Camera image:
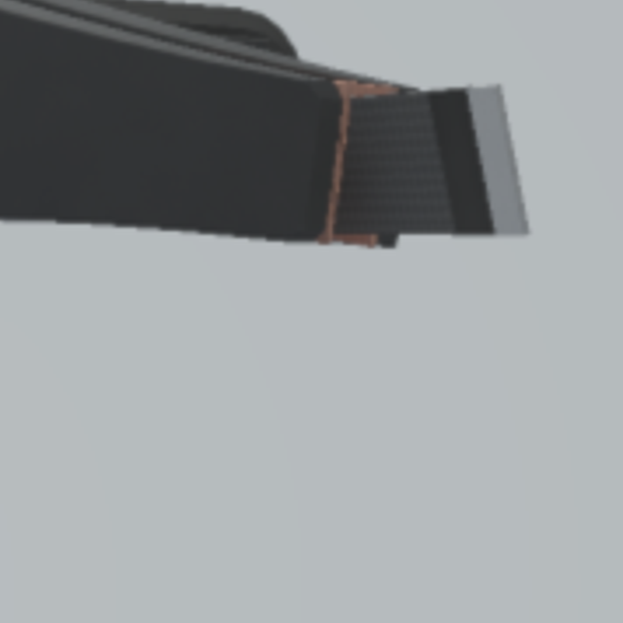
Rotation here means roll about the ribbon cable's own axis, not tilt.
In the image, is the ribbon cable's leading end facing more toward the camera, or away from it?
toward
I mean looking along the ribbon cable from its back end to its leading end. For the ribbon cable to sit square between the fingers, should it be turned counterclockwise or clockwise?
counterclockwise
